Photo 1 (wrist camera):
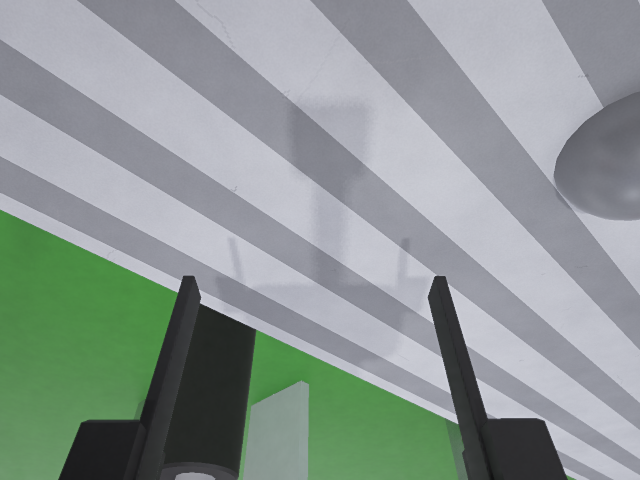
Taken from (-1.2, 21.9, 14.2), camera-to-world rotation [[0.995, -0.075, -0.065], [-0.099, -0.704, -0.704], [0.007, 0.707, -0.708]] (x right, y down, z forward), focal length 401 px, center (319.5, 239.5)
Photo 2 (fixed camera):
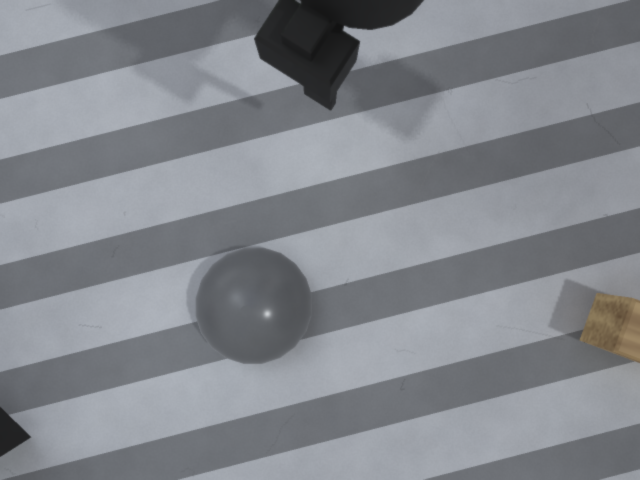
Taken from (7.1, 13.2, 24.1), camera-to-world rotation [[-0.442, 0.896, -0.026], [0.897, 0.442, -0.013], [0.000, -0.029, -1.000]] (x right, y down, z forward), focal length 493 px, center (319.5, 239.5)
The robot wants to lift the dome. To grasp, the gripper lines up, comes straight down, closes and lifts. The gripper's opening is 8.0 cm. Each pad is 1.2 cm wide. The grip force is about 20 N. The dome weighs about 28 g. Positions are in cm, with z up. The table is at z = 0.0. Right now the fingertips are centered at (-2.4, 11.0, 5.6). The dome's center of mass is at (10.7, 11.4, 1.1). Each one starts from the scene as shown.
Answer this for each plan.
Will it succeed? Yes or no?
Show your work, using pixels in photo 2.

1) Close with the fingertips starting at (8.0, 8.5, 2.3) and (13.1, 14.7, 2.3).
Open fingertips: (215, 226) and (289, 392)
Their height above the table: 2.3 cm
Way in: clear.
The fingers overlap it by 0.5 cm from their tips.
They meet a corner or a slope.
That's too steep for friction to hold.
Answer: No

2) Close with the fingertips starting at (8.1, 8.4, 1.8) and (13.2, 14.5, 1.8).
Open fingertips: (213, 227) and (286, 390)
Their height above the table: 1.8 cm
Way in: clear.
The fingers overlap it by 1.0 cm from their tips.
They meet a corner or a slope.
That's too steep for friction to hold.
Answer: No
